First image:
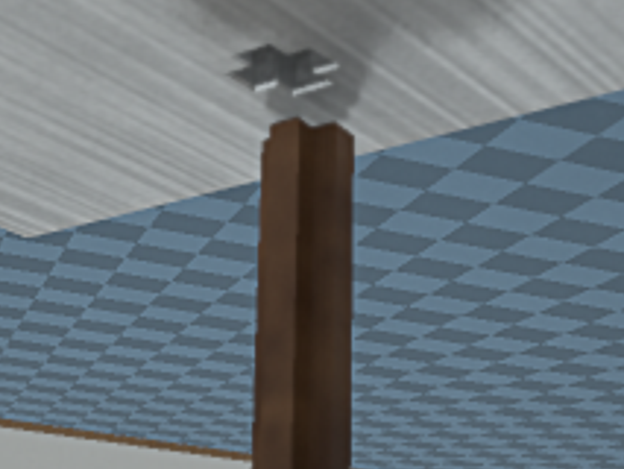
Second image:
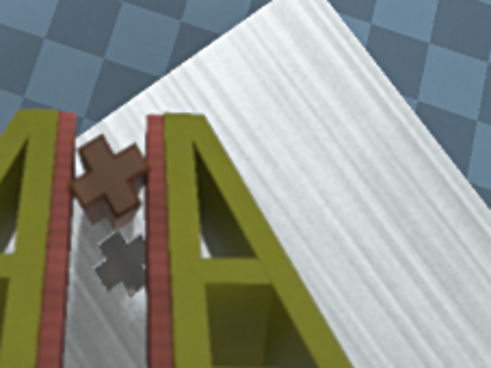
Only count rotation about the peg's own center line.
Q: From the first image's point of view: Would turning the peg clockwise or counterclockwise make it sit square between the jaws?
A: clockwise
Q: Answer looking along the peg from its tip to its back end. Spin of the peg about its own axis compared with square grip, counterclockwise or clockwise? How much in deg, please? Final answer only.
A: clockwise, 31.8°
